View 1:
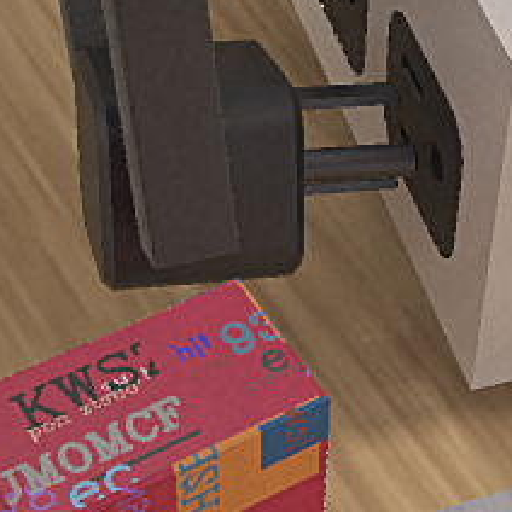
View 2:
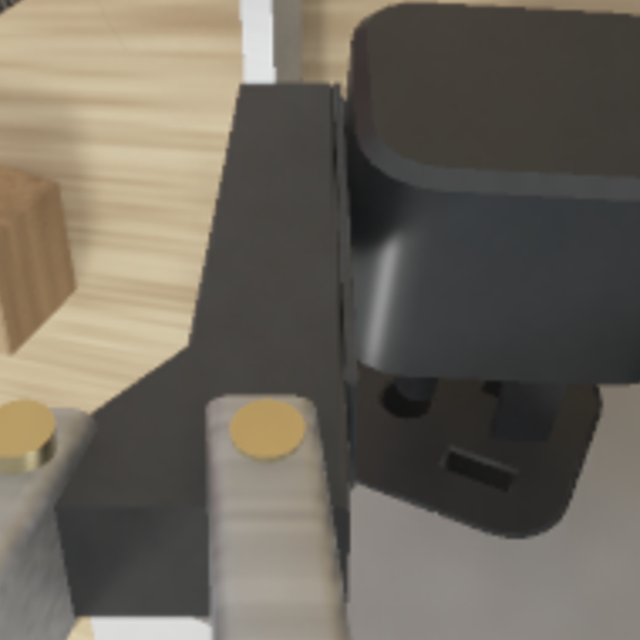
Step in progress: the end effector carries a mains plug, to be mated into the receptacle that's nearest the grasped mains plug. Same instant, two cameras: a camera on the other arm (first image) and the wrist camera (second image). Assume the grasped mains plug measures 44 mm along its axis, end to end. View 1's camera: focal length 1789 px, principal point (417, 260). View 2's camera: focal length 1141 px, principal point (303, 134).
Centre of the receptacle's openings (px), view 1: (421, 134)
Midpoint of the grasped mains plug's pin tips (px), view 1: (403, 146)
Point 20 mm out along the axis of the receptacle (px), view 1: (284, 162)
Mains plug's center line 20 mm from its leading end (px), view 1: (264, 155)
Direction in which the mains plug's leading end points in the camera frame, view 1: [0.96, -0.08, 0.25]
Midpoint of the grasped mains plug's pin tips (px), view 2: (465, 388)
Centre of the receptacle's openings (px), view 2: (454, 413)
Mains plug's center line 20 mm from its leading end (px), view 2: (496, 268)
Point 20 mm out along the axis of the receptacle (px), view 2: (468, 280)
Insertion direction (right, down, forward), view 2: [0.00, 0.83, 0.55]
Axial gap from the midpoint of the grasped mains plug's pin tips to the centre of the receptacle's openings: 0.23 cm
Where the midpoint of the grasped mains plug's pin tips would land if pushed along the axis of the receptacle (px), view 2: (464, 403)
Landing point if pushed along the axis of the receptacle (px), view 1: (418, 142)

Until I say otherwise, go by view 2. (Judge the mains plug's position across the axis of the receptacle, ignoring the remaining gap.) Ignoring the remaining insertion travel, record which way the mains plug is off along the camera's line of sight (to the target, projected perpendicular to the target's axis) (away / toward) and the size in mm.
Away, 1.9 mm

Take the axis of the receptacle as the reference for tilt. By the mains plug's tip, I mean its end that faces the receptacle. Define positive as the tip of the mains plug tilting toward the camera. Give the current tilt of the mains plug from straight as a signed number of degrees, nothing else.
-6

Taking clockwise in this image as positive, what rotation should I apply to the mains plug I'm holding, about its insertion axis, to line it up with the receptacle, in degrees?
+26°

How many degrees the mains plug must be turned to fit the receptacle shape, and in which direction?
26° clockwise

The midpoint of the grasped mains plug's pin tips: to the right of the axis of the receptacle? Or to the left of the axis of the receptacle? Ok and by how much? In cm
0.10 cm right

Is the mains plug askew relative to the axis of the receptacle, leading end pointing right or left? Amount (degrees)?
5° left

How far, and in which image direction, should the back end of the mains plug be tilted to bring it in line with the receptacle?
5° to the left

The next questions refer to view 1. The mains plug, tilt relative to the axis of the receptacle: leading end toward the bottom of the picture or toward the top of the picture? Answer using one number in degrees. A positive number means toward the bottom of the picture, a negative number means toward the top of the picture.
7

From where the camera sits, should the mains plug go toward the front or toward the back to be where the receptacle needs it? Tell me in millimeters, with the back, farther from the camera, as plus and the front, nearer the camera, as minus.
-1.8 mm

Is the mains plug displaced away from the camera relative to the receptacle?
Yes
